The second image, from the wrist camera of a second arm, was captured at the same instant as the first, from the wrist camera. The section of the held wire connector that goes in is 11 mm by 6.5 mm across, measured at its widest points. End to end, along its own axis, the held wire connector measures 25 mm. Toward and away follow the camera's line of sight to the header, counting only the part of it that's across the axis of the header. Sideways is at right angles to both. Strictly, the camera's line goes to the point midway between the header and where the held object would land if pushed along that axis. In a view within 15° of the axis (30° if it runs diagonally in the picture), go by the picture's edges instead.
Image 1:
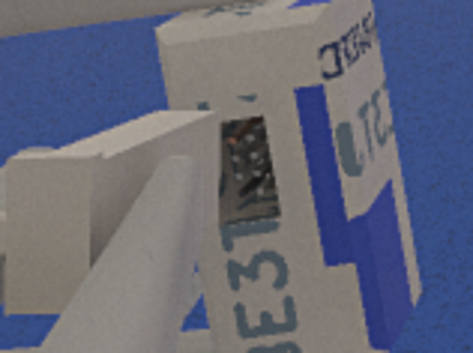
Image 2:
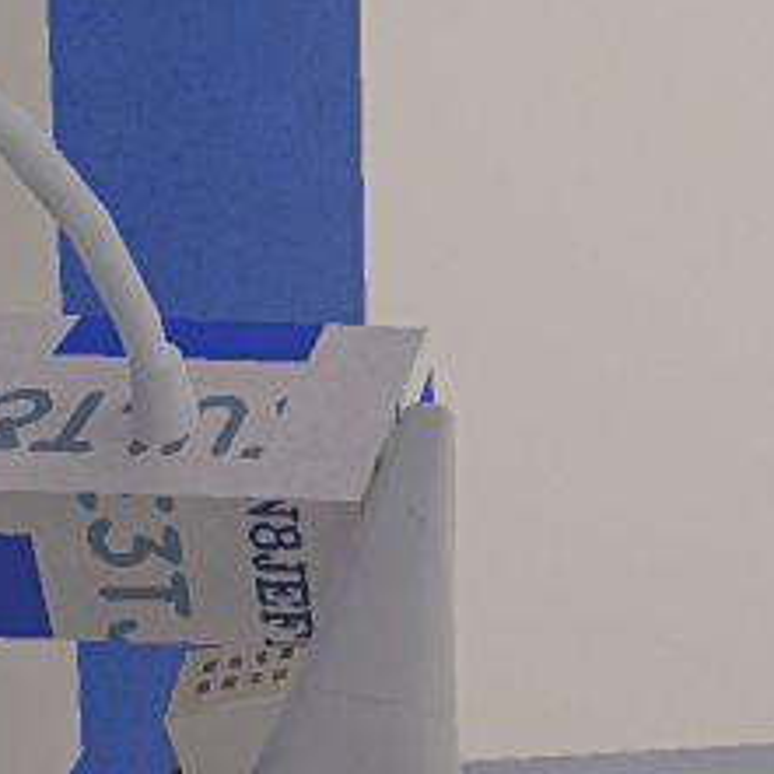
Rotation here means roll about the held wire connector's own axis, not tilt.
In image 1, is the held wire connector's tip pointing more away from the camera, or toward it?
Away
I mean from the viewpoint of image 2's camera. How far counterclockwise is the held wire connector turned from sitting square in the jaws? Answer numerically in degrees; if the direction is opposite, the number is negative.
-5
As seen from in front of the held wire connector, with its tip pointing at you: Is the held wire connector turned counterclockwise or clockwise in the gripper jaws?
Clockwise
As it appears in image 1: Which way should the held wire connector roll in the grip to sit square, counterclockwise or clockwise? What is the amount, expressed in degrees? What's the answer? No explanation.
Clockwise, 5 degrees
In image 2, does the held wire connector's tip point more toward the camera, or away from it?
Toward
